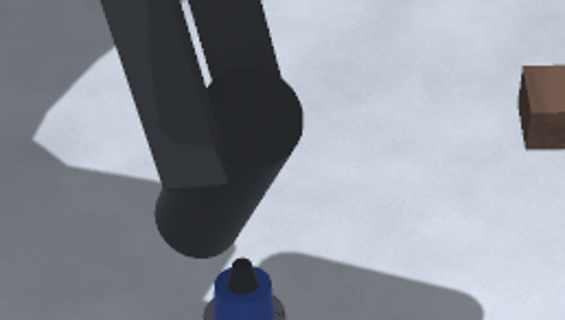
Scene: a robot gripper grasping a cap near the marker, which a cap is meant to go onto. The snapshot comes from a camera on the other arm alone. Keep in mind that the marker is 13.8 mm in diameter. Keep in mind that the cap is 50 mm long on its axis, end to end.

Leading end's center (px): (198, 216)
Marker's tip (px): (242, 264)
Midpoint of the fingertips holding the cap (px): (229, 151)
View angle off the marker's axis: 49 degrees
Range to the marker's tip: 29.2 cm
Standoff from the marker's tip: 6.6 mm
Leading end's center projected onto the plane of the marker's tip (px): (199, 240)
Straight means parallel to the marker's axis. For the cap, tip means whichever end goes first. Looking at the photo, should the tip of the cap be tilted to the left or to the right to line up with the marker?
To the right.
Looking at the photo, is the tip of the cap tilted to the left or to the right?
To the left.
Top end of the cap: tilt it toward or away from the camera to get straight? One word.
away
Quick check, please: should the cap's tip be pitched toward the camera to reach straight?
Yes
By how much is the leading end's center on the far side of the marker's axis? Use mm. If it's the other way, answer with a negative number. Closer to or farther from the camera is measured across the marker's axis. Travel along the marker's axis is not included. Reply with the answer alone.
8.6
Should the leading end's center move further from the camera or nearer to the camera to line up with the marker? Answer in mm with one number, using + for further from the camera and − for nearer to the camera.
-8.6
